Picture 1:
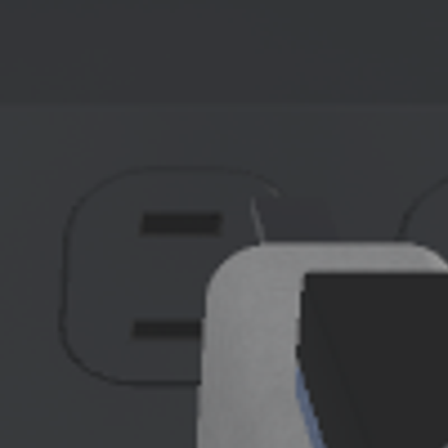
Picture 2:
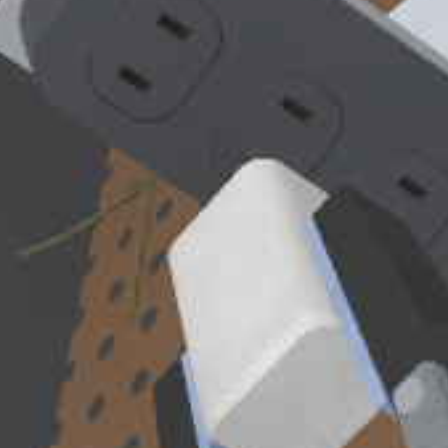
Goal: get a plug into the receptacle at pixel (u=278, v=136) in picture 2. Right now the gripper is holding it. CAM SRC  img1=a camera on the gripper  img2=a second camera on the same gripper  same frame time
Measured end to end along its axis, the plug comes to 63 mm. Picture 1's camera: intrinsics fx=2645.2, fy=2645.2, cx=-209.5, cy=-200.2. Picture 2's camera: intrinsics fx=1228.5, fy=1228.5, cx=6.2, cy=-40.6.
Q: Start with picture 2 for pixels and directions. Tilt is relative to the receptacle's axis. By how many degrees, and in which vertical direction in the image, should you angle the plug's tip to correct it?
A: 7° down

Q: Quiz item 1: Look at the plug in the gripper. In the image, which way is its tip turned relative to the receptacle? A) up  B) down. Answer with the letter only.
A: A

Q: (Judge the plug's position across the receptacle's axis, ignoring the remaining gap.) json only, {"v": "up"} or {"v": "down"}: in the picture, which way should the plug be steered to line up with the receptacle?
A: {"v": "up"}

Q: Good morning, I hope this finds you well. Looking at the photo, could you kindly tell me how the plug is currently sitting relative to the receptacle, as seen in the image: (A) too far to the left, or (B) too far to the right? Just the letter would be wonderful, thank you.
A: A

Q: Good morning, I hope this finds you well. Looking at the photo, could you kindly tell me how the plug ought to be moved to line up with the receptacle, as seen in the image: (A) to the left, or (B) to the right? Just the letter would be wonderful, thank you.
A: B

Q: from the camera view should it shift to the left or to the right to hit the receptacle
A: to the right

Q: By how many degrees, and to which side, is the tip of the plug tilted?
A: 5° to the right

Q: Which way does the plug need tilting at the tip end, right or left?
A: Left

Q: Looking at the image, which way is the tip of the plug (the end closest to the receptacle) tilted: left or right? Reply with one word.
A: right
